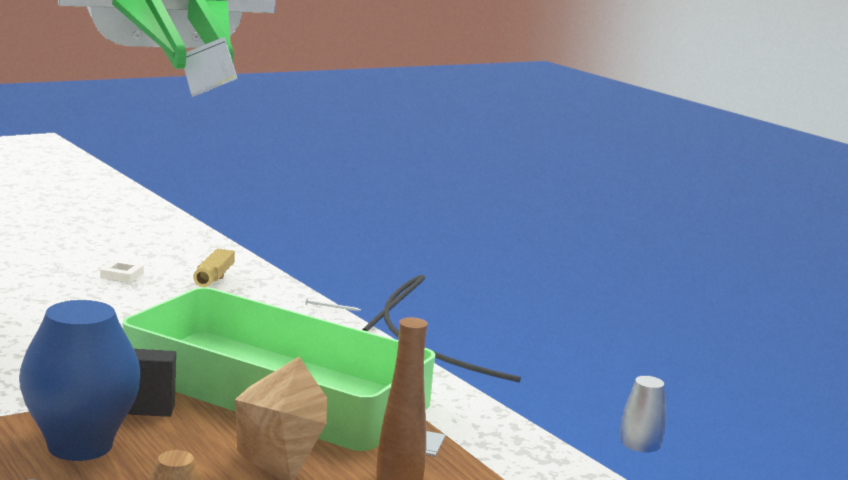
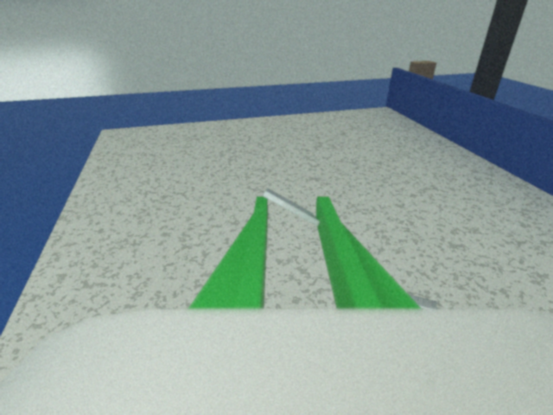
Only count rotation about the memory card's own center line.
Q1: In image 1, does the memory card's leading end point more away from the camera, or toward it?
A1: Toward

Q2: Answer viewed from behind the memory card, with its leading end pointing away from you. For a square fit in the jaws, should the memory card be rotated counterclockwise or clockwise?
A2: Counterclockwise

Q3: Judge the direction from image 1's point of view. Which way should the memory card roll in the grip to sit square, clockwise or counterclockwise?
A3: Clockwise
